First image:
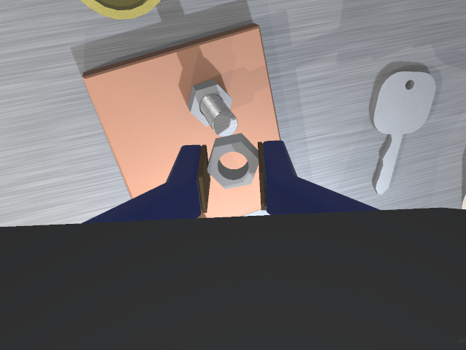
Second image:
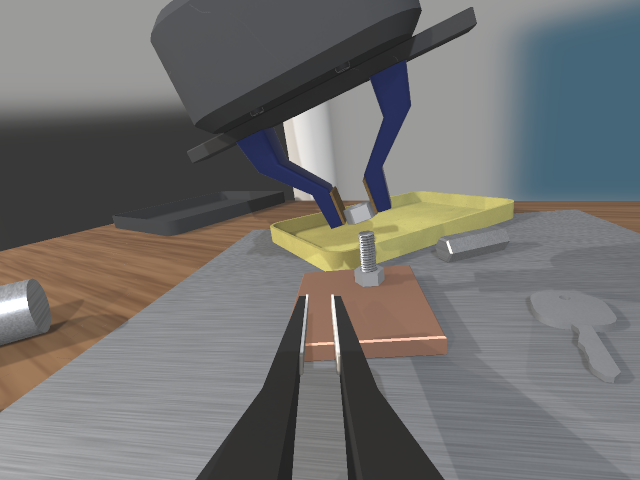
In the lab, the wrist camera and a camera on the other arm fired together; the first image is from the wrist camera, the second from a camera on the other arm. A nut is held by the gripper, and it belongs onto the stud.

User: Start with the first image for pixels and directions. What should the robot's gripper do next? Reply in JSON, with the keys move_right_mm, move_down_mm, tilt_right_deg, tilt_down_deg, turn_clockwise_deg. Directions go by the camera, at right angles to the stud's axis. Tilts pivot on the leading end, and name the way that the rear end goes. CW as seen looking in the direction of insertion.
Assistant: {"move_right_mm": -0.3, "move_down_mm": -6.3, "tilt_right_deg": 16, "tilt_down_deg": 1, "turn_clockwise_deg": 0}
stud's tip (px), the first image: (225,125)
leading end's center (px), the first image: (233,155)
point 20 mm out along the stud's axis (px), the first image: (244,151)
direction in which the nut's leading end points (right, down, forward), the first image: [0.03, -0.44, 0.90]
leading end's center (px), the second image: (363,219)
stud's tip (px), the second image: (366,232)
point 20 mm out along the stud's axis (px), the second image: (363,191)
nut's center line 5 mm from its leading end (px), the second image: (359,209)
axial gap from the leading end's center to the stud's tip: 8.4 mm
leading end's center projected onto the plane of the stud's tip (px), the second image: (364,236)
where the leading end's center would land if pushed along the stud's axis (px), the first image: (226,144)
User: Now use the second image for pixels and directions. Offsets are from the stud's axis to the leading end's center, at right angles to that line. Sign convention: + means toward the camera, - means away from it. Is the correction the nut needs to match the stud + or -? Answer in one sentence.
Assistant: The correction is -.
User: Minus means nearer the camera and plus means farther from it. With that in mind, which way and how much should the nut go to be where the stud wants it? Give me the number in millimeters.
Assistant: +6.3 mm
